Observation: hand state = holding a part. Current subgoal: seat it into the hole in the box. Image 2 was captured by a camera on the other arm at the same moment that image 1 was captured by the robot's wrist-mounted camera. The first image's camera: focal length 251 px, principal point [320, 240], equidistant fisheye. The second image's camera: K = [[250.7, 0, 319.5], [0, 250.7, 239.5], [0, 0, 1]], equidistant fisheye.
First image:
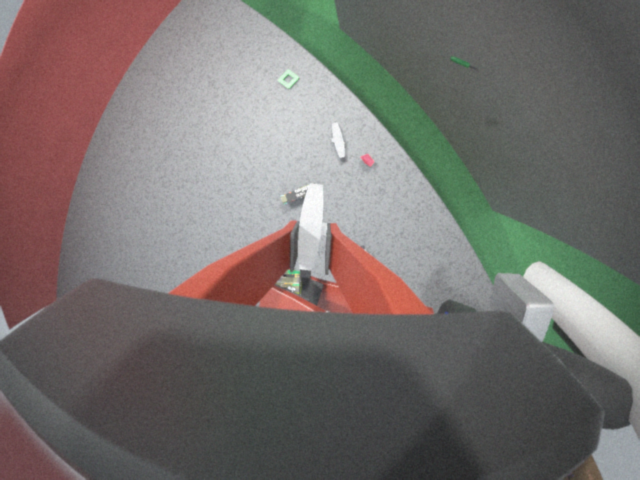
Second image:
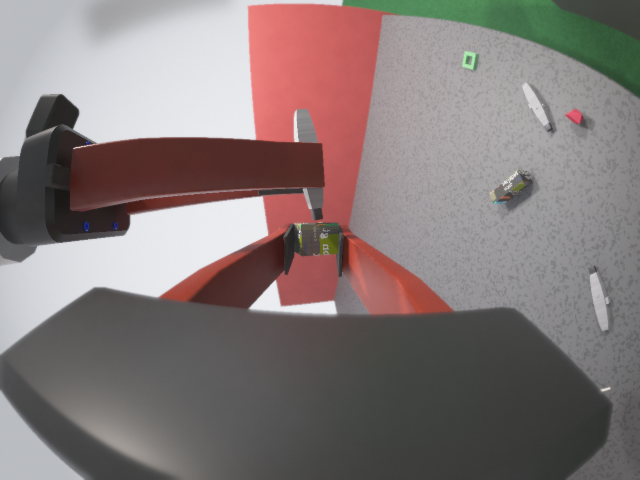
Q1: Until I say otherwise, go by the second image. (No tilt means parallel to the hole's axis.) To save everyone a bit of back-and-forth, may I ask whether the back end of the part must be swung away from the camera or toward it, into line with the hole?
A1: Away
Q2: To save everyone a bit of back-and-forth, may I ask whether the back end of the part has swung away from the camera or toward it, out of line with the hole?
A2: Toward
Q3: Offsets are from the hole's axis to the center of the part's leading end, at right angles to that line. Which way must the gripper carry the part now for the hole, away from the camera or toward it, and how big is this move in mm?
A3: Away from the camera, 11.9 mm.
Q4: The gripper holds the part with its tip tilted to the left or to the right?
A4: The tip is tilted to the right.
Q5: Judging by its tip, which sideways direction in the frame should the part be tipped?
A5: Left
